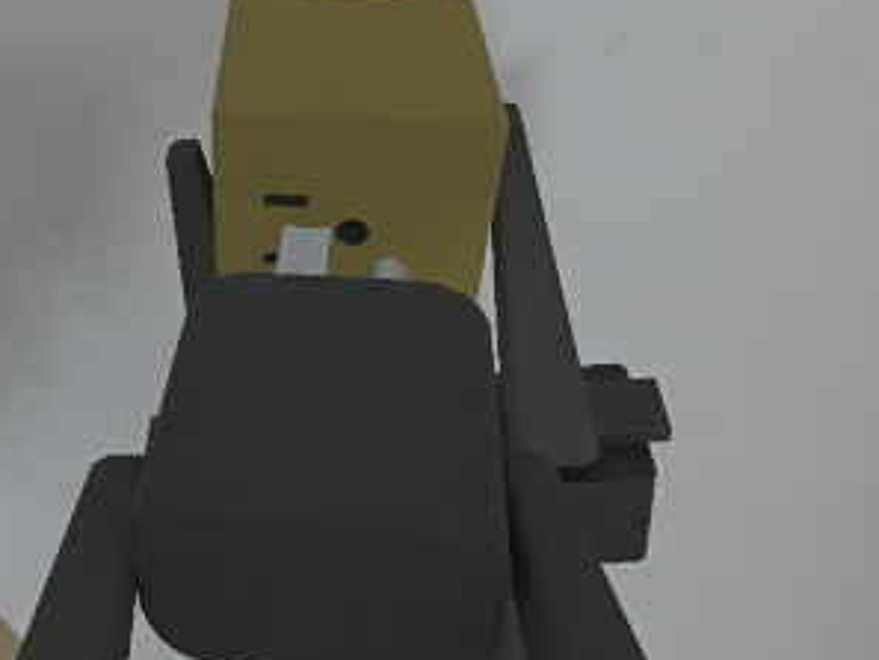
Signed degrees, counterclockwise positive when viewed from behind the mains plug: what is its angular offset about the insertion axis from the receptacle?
+4

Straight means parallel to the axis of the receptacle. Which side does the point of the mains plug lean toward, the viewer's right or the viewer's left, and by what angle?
The viewer's right, 5°

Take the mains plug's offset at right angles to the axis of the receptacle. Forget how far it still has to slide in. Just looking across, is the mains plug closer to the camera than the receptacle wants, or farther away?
closer

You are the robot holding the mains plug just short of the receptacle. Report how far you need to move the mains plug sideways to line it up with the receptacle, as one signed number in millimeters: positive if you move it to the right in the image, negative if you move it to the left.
-4.4 mm
